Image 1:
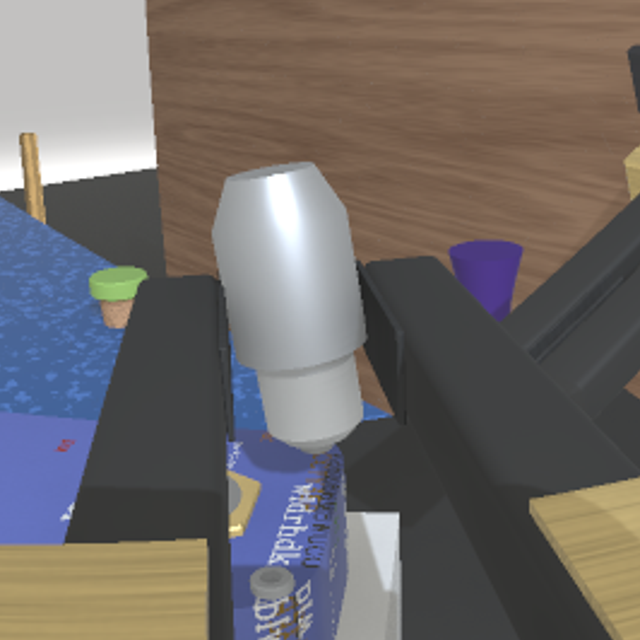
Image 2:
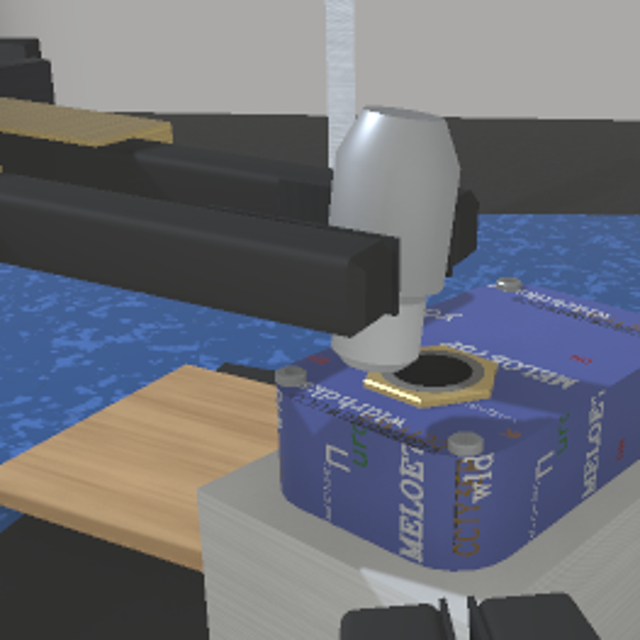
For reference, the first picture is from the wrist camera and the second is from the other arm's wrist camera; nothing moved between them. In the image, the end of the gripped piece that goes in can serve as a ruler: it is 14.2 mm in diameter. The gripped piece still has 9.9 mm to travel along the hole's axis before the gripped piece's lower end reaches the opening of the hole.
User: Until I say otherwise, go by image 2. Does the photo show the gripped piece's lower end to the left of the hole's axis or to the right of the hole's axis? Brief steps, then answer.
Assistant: Lower end at (373,361), hole at (432,370)
Gap along the axis ≈ 9.9 mm
Pushed straight in, it lands at (373,416)
Its miss has a component of 57.9 px to the left
Scale that way ≈ 5.71 px/mm
Offset = 57.9 / 5.71 = 10.1 mm
=> Left

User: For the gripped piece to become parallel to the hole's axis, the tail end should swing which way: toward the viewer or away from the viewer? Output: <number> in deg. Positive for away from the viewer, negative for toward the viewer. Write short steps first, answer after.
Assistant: Lower end at (373,361)
30 mm back along its center line: (396,177)
If it were straight, that would be at (373,178)
The difference has a component of 3.2 px away from the viewer
At about 1.59 px/mm, that's 3.2 / 1.59 = 2.0 mm
Its tail end leans asin(2.0 / 30) = 4° that way, so its lower end points toward the viewer
=> -4

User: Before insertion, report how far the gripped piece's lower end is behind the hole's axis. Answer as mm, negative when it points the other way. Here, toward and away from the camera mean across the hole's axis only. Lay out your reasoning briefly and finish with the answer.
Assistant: Image 2: lower end at (373,361), hole at (432,370)
Image 1: lower end at (318,433), hole at (178,497)
Let g be the gap along the axis, d the offset away from image 2's camera, and s the offset to the right in image 2
s ≈ -10.1 mm
In image 2 it looks 1.2 mm out along the axis: 0.91 g + 0.4 d + 0.01 s = 1.2
In image 1 it looks 21.5 mm across the axis (right is positive): -0.94 d - 0.34 s = 21.5
Solving: g = 9.9 mm, d = -19.2 mm
=> -19.2

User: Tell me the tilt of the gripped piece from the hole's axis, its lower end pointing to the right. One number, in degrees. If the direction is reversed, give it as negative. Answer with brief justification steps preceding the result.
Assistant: Lower end at (373,361)
30 mm back along its center line: (396,177)
If it were straight, that would be at (373,178)
The difference has a component of 23.1 px to the right
At about 6.63 px/mm, that's 23.1 / 6.63 = 3.5 mm
Its tail end leans asin(3.5 / 30) = 7° that way, so its lower end points to the left
=> -7
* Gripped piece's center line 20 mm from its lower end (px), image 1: (294,306)
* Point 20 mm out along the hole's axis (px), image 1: (163,380)
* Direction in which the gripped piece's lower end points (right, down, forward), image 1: [0.17, 0.98, 0.04]
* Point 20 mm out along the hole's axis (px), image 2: (434,266)
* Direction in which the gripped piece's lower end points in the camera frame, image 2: [-0.15, 0.92, 0.37]
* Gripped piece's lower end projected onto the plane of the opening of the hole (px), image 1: (321,489)
